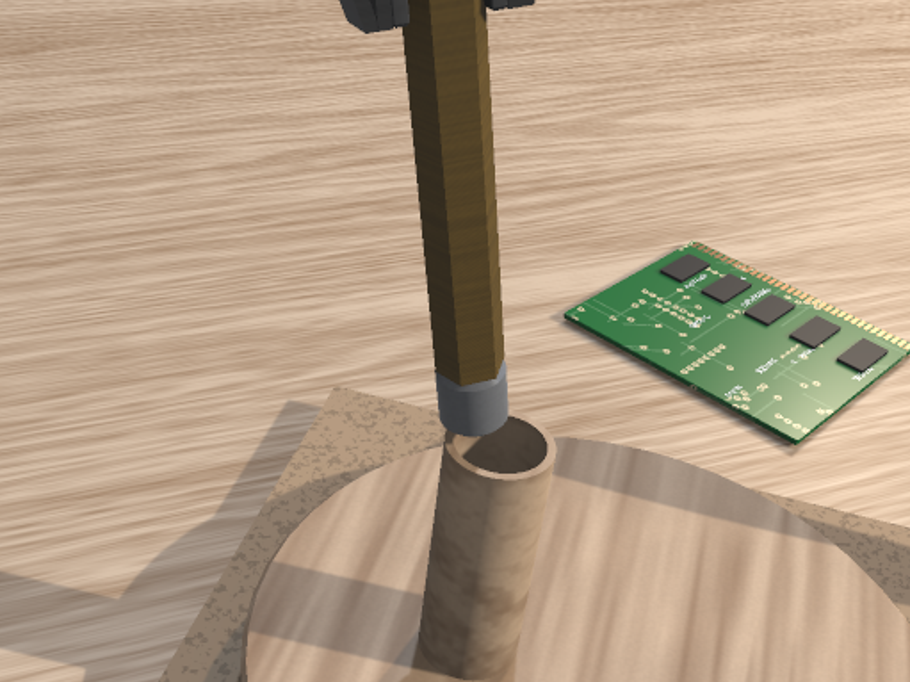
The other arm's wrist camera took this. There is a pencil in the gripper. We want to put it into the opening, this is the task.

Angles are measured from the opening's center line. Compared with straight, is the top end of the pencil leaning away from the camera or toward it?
Toward

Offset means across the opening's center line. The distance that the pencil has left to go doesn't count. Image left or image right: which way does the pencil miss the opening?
Image left

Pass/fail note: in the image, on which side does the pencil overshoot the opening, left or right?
Left

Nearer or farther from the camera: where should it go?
nearer

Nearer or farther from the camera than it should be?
farther

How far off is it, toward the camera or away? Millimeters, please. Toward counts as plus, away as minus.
-2.7 mm

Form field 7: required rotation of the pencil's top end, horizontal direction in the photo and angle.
Right, 9°

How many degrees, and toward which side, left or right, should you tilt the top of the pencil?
9 degrees, right

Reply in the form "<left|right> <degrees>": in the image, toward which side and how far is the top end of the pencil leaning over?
left 9
